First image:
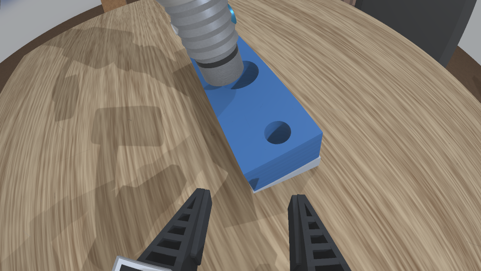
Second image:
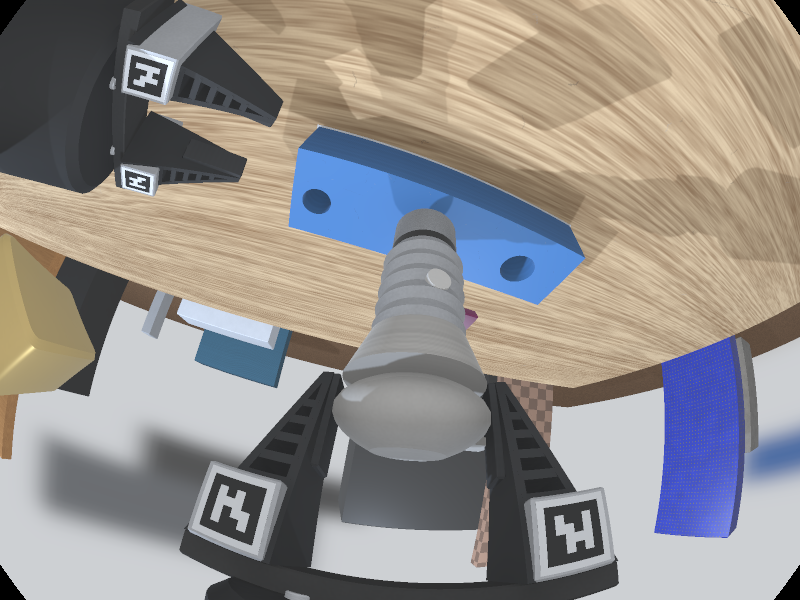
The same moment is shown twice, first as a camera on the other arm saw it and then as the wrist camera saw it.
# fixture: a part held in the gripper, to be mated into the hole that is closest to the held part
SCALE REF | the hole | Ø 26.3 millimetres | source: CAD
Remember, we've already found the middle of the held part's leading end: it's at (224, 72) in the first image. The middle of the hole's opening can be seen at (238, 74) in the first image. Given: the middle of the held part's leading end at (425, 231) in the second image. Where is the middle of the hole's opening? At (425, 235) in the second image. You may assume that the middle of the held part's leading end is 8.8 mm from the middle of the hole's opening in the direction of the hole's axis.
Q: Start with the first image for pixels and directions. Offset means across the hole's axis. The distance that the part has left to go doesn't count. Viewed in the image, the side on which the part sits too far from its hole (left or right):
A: Left
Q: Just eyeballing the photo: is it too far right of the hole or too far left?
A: It's too far left.
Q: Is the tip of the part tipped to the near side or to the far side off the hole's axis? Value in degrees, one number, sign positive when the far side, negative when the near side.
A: +0.9
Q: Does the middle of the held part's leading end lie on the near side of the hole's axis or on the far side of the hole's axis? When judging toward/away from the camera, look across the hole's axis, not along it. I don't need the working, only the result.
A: Near side
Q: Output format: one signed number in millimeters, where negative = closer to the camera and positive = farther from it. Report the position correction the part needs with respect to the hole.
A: 4.3
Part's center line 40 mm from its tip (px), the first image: (200, 13)
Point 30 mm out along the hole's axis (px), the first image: (224, 34)
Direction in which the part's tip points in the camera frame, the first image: [0.23, 0.50, 0.83]
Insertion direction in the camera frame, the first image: [0.24, 0.51, 0.82]
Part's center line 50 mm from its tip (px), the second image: (418, 336)
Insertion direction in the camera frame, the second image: [0.08, -0.77, 0.63]
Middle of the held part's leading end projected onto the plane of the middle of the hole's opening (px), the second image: (425, 219)
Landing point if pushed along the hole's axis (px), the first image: (228, 82)
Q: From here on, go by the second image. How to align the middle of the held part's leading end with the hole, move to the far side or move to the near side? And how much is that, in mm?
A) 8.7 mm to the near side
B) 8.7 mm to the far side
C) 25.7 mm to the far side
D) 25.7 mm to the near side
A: B
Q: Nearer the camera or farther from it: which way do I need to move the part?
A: Farther from it.
